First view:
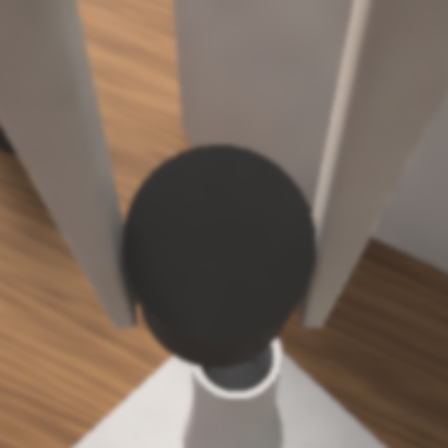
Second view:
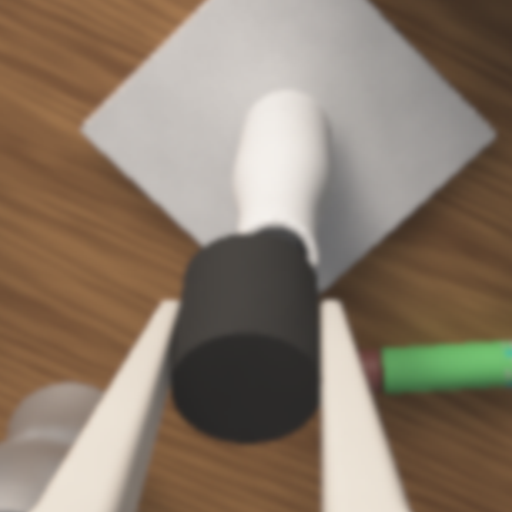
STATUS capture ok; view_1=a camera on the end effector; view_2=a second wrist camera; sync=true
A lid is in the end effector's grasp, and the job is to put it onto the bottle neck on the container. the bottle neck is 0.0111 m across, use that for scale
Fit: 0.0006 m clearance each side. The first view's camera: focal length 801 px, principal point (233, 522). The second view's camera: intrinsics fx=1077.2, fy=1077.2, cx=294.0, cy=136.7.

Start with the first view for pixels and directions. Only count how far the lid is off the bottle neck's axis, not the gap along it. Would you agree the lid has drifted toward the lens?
No
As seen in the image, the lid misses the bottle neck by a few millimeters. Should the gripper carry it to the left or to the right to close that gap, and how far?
To the right, 2.5 mm
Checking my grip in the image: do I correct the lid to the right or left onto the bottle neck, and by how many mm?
Right, 2.5 mm
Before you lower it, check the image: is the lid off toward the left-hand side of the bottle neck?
Yes
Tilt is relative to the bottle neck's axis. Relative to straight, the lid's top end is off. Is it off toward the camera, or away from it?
toward
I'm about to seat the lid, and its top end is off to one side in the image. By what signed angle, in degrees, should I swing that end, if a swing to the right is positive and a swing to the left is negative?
-2°
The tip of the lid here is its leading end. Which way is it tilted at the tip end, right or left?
left
